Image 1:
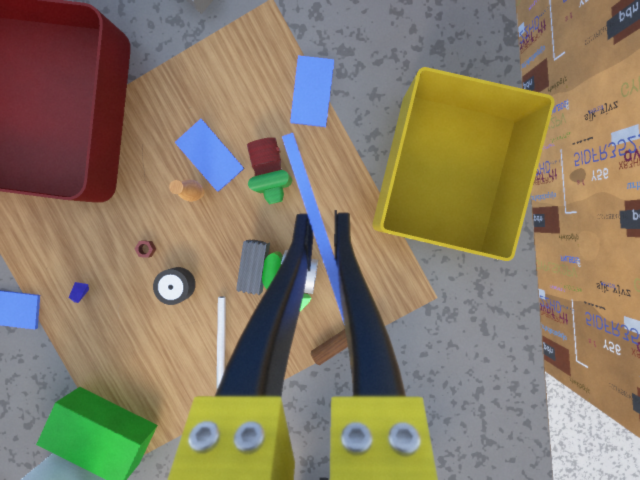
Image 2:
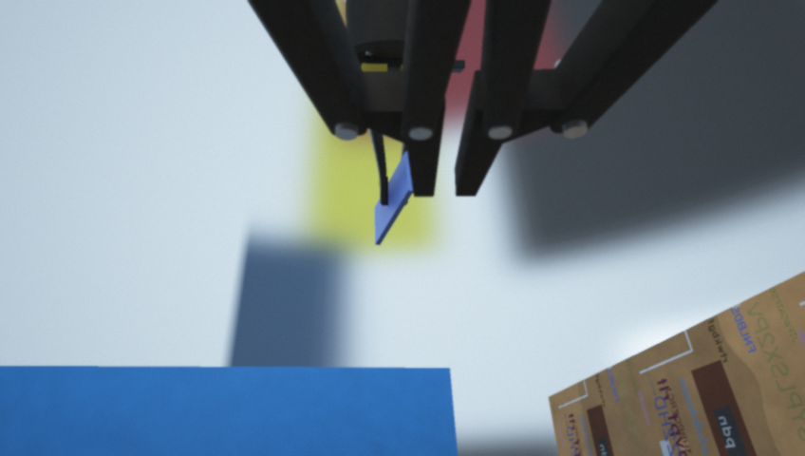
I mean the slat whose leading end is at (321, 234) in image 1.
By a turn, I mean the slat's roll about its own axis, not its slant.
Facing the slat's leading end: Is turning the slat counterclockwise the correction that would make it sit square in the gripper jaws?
yes

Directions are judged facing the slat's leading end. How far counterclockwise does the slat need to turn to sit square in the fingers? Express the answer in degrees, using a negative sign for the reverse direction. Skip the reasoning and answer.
17

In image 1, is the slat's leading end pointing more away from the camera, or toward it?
away

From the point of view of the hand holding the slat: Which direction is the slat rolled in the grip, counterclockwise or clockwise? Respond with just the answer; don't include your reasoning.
counterclockwise

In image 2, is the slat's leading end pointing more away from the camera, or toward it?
toward

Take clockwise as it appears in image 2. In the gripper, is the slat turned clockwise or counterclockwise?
clockwise
